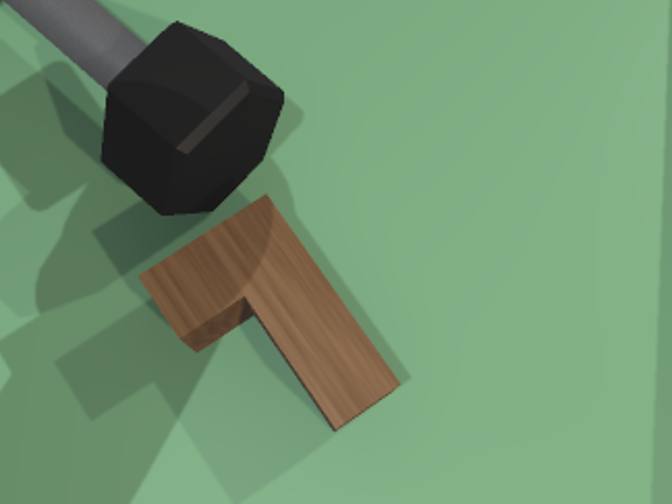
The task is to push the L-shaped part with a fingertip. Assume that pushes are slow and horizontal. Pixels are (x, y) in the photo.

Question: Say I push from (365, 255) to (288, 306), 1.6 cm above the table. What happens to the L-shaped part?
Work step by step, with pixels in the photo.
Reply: In the photo, it goes mostly left.
The center of mass is at (276, 312).
The push's line passes through the center of mass.
Pushing left, through the center of mass, slides it with almost no turn.
Answer: It slides along with almost no turn.
